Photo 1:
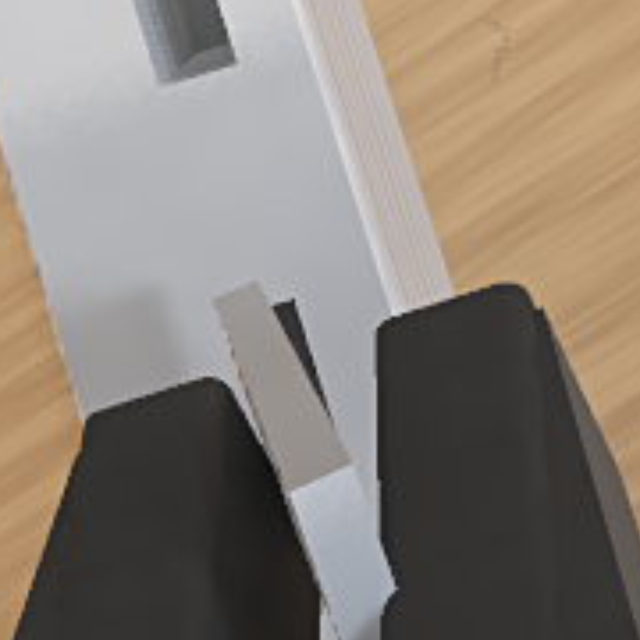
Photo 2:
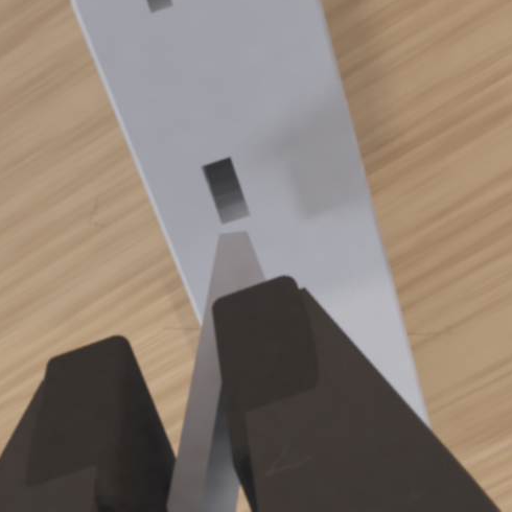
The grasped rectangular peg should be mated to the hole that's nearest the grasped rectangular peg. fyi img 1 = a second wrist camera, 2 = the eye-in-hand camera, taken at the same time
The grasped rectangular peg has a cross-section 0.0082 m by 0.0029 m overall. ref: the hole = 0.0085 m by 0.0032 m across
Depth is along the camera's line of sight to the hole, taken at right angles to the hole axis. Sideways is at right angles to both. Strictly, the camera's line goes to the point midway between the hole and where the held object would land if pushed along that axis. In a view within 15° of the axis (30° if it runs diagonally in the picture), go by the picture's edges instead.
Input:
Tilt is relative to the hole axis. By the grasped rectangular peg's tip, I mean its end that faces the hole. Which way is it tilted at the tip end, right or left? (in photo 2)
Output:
right
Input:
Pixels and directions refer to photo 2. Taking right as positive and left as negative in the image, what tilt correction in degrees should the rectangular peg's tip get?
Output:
-20°
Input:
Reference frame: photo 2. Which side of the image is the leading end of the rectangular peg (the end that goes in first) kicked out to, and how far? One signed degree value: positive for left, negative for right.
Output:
-20°
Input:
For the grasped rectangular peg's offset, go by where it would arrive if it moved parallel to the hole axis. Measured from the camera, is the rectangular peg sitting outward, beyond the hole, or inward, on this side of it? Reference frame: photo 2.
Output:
Outward
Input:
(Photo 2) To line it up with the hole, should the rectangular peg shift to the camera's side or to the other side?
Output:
the camera's side
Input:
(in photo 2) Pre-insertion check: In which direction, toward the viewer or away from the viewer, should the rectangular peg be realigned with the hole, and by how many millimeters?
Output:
Toward the viewer, 3.6 mm
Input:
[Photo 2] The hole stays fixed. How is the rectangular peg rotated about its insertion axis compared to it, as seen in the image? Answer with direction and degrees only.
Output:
counterclockwise 2 degrees
